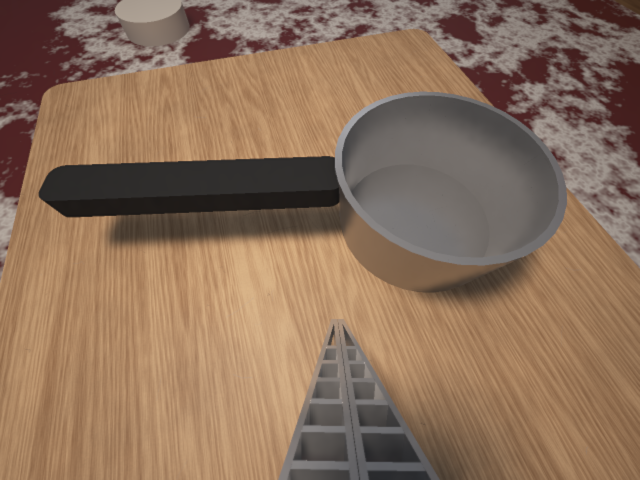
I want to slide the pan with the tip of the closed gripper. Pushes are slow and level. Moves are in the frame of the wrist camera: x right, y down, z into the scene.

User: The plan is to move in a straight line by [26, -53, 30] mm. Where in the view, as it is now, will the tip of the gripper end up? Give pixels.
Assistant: [377, 221]

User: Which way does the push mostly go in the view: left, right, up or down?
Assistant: up

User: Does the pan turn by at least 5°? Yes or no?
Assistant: Yes

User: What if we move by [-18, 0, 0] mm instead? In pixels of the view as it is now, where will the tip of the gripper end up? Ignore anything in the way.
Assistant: [302, 322]

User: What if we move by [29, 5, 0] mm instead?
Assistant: [393, 333]
